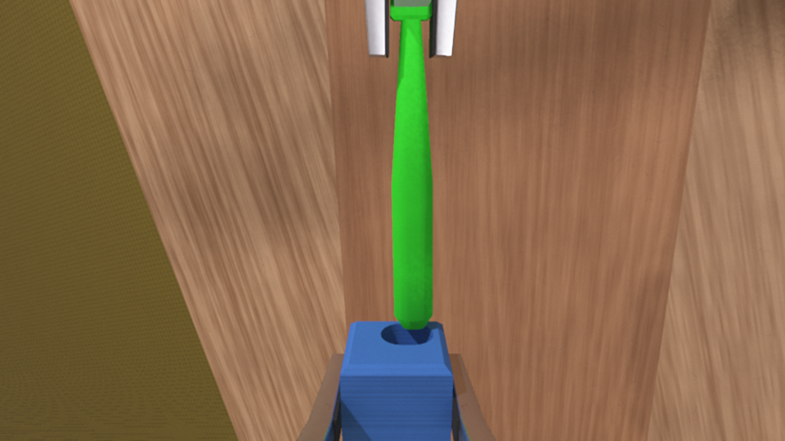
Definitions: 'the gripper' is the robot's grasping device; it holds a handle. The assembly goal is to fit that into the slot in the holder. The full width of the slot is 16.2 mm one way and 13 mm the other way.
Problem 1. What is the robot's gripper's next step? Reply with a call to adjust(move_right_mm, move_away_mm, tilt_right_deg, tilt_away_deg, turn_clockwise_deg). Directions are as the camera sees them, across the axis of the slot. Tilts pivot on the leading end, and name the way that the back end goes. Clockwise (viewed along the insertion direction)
adjust(-2.0, -4.9, 1, 0, 2)
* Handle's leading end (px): (413, 325)
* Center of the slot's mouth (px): (407, 333)
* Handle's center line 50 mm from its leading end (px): (412, 169)
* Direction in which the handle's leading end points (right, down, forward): [0.02, 0.97, 0.25]
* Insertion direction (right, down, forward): [0.00, 0.97, 0.25]
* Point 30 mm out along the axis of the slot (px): (407, 240)
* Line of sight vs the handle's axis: 62°
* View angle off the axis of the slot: 61°
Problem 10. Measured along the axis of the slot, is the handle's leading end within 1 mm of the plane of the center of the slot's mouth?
Yes
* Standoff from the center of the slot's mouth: 0.2 mm
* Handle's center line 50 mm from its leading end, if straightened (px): (415, 169)
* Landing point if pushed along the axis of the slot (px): (413, 326)
